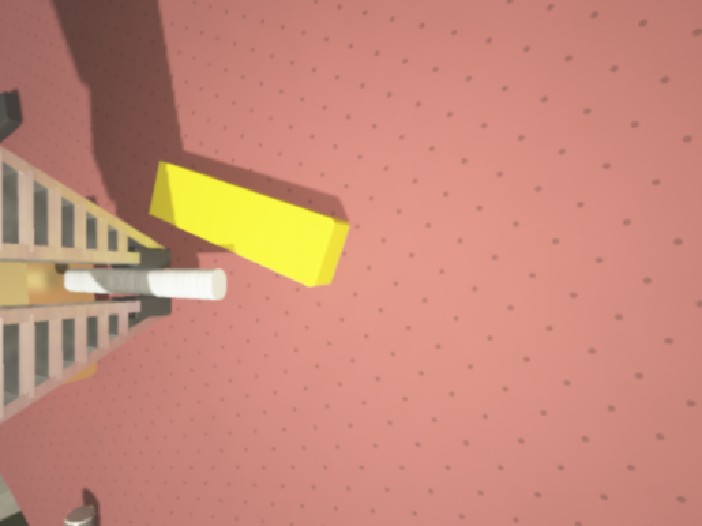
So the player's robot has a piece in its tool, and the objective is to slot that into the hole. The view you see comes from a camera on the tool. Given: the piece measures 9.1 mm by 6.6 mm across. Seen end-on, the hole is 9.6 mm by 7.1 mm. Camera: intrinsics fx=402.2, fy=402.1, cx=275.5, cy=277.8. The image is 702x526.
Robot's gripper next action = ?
Roll the piece 3 degrees counterclockwise, as seen from its back end. Shift the piece 6.7 mm up in the image. Then guide it straight in.
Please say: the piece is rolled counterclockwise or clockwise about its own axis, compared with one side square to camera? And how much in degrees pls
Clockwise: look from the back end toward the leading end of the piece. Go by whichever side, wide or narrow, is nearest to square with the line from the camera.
counterclockwise, 2 degrees
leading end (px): (72, 279)
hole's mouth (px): (62, 263)
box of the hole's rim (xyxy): [54, 252, 71, 274]
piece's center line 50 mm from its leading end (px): (152, 282)
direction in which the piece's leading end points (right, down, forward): [-0.83, -0.01, 0.56]
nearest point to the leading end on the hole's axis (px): (73, 263)
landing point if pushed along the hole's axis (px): (62, 279)
